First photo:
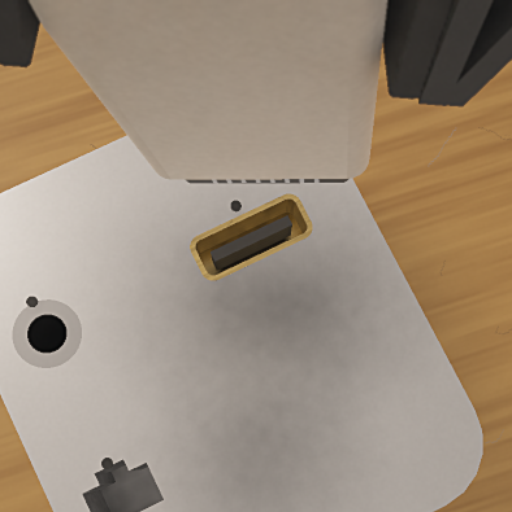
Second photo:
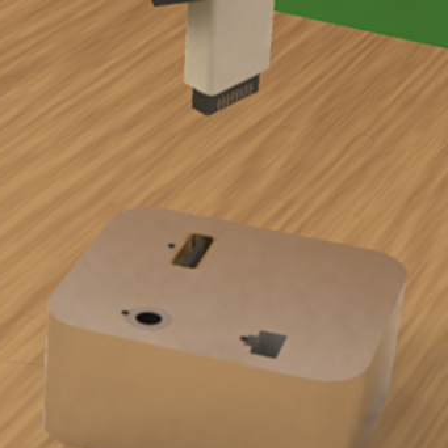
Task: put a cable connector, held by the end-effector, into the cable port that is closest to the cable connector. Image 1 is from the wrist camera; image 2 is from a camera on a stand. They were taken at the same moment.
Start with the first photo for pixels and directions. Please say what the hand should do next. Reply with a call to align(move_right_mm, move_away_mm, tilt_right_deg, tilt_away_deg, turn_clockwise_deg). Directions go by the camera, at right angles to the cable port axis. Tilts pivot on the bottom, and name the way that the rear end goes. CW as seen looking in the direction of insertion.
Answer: align(-2.1, 4.6, 7, 4, -28)
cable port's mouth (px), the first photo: [251, 236]
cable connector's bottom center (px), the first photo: [267, 156]
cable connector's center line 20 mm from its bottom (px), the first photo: [244, 77]
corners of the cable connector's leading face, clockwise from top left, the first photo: [185, 129], [352, 127], [351, 183], [183, 184]
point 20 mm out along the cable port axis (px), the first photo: [250, 197]
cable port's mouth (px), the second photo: [193, 250]
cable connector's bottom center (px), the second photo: [225, 99]
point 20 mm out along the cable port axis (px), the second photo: [199, 185]
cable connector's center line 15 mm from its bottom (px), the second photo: [228, 48]
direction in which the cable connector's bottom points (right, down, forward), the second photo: [0.01, 0.78, 0.63]
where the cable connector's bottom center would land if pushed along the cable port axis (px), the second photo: [210, 254]
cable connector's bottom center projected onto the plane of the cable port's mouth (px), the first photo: [262, 261]
